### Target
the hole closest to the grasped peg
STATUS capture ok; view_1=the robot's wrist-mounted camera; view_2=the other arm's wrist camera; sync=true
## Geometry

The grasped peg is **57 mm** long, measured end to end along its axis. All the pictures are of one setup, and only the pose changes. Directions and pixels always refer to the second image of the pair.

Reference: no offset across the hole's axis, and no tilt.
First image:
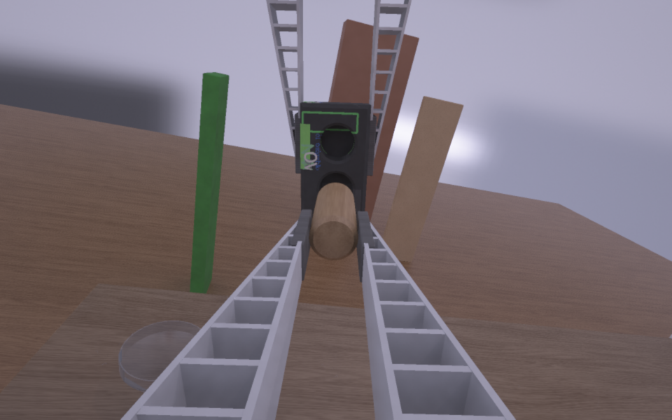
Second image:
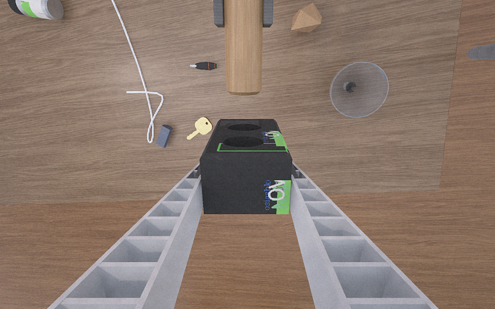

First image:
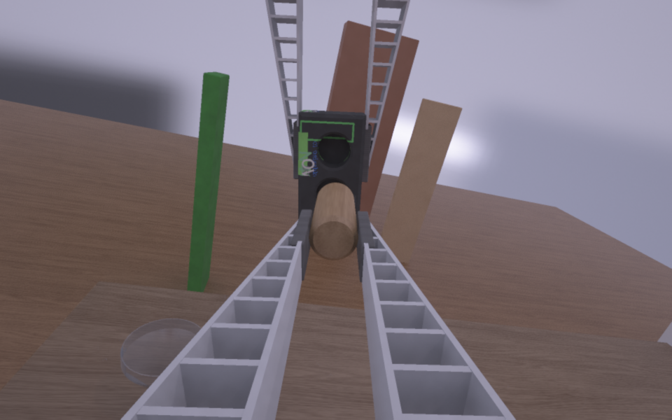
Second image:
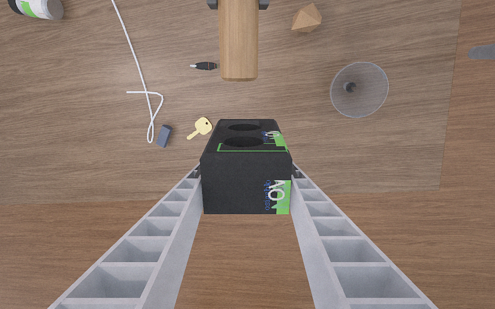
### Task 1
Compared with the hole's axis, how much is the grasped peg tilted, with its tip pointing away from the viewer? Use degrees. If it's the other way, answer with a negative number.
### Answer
0
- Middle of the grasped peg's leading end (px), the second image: [239, 80]
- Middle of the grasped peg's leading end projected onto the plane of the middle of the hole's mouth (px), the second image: [240, 128]
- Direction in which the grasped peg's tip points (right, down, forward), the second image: [0.00, 0.93, 0.37]
